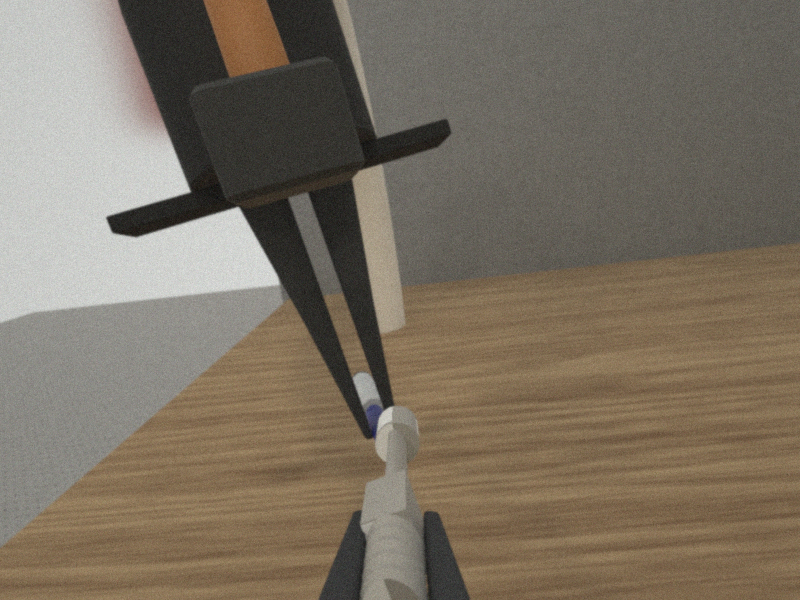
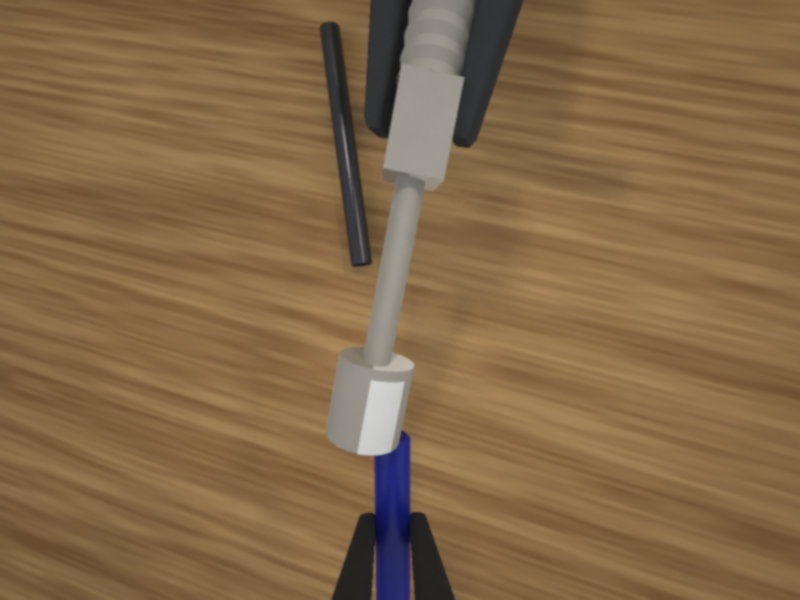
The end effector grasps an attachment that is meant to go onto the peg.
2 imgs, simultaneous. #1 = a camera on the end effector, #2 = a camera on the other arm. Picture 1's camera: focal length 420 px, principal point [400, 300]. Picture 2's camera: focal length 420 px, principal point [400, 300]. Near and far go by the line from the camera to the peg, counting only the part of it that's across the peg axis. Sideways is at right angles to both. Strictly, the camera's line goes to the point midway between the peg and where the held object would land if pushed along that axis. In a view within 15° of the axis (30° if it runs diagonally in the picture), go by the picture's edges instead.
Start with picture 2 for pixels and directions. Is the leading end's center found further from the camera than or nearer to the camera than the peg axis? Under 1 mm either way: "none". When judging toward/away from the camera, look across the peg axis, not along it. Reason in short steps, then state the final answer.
Picture 2: leading end at [362, 437], peg at [392, 435]
Picture 1: leading end at [397, 424], peg at [388, 448]
Let g be the gap along the axis, d the offset away from picture 2's camera, and s the offset to the right in picture 2
s ≈ -5.8 mm
In picture 2 it looks -0.2 mm out along the axis: 0.89 g + 0.46 d + 0.02 s = -0.2
In picture 1 it looks -5.8 mm out along the axis: 0.36 g + 0.93 d = -5.8
Solving: g = 3.9 mm, d = -7.8 mm
Answer: nearer

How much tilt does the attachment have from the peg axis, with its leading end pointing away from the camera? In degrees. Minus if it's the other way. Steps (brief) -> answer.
If it were straight, the attachment would be seen about 63° from end-on
It's seen about 64° from end-on
Its back end leans 64 - 63 = 1° further from the camera, so its leading end points nearer to the camera
Answer: -1

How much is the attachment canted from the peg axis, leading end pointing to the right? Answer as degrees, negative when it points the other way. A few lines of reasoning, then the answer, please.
Leading end at [362, 437]
50 mm back along its center line: [414, 159]
If it were straight, that would be at [357, 151]
The difference has a component of 57.6 px to the right
At about 6.04 px/mm, that's 57.6 / 6.04 = 9.5 mm
Its back end leans asin(9.5 / 50) = 11° that way, so its leading end points to the left
Answer: -11

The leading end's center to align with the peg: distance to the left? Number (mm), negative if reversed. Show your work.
Leading end at [362, 437], peg at [392, 435]
Gap along the axis ≈ 3.9 mm
Pushed straight on, it lands at [362, 456]
Its miss has a component of 29.8 px to the left
Scale that way ≈ 5.16 px/mm
Offset = 29.8 / 5.16 = 5.8 mm
Answer: -5.8
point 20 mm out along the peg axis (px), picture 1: [398, 472]
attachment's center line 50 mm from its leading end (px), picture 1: [396, 513]
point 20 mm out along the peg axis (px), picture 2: [391, 340]
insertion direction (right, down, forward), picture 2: [0.00, 0.99, 0.16]
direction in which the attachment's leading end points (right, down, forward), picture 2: [-0.19, 0.97, 0.13]
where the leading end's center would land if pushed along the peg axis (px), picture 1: [395, 421]
